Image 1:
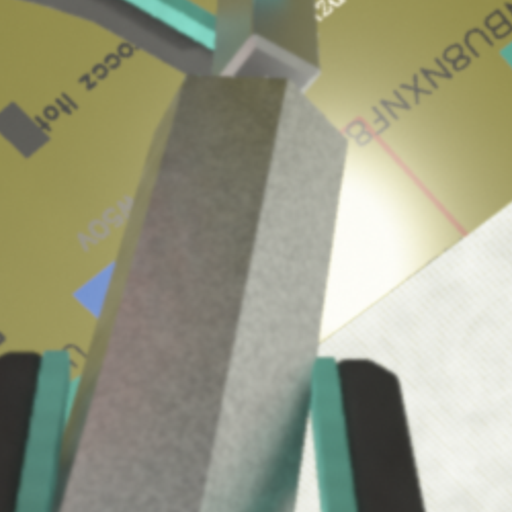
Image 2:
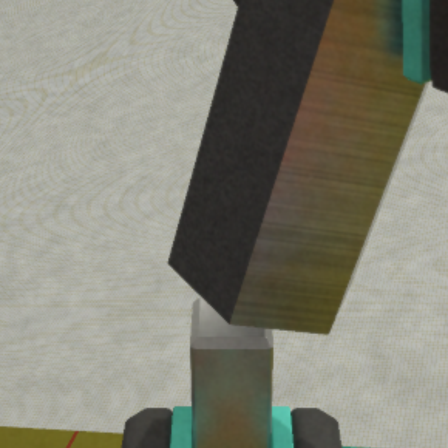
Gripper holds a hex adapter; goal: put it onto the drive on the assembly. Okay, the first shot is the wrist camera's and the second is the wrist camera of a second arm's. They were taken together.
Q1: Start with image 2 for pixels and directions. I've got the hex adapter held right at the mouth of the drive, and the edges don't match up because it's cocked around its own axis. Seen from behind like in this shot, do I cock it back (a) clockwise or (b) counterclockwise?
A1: a

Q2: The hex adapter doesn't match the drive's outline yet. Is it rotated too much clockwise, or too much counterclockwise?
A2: It's rotated too much counterclockwise.

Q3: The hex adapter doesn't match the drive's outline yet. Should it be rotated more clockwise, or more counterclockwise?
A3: It should be rotated more clockwise.

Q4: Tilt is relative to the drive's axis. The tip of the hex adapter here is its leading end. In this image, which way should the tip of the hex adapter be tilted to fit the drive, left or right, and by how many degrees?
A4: Right, 15 degrees

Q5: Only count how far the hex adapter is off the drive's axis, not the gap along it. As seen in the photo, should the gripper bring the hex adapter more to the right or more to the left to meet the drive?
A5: It should bring it more to the left.

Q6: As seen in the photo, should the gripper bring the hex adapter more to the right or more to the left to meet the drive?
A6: It should bring it more to the left.
